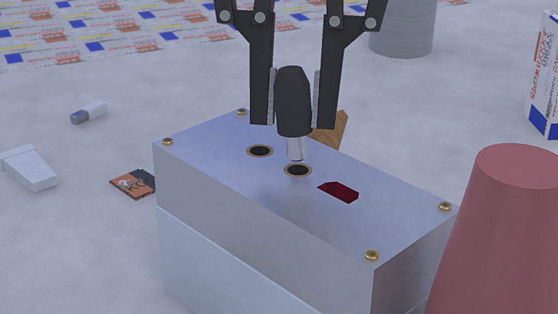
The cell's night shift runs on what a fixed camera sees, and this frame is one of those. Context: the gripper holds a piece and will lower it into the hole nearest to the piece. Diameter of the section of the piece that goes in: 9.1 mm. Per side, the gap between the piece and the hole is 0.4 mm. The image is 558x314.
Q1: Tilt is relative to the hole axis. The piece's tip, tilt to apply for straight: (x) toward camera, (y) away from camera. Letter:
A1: y
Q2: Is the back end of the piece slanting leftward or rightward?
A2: It slants leftward.
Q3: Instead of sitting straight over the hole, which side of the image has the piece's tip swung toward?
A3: Right
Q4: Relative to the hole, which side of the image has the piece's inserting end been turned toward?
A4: Right
